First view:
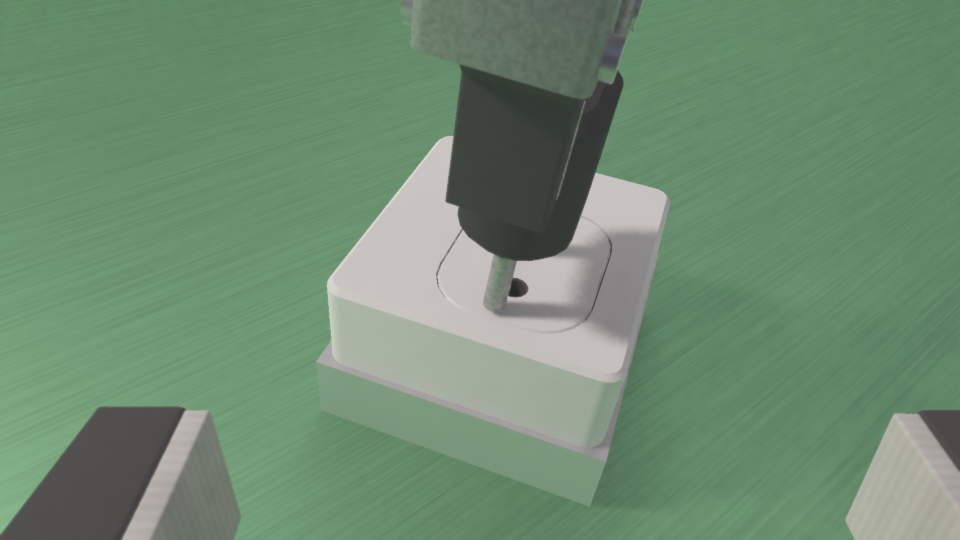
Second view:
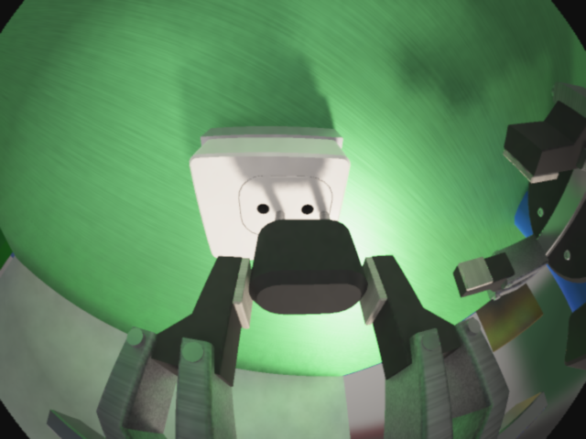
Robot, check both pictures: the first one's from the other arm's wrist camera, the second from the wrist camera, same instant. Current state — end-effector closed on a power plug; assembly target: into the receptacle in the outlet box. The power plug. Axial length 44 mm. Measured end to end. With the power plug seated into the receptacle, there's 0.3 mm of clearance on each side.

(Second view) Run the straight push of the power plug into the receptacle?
No. Swing the power plug's tail end 4° away from the viewer, pivoting on its tip. Move the power plug 7.1 mm to the left and 3.0 mm toward the viewer. Then push it straight in.
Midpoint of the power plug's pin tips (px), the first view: (507, 275)
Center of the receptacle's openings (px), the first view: (527, 258)
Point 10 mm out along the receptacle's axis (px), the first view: (534, 220)
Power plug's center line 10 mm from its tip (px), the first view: (516, 236)
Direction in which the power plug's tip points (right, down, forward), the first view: [-0.16, 0.74, 0.65]
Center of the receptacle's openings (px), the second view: (285, 209)
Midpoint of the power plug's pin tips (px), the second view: (302, 214)
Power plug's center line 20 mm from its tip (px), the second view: (305, 244)
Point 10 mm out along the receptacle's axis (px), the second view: (285, 224)
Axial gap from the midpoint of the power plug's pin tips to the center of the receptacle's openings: 0.5 mm
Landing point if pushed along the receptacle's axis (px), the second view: (302, 213)
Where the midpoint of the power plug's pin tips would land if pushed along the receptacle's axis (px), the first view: (506, 277)
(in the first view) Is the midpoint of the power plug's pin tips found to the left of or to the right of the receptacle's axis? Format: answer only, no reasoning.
Left
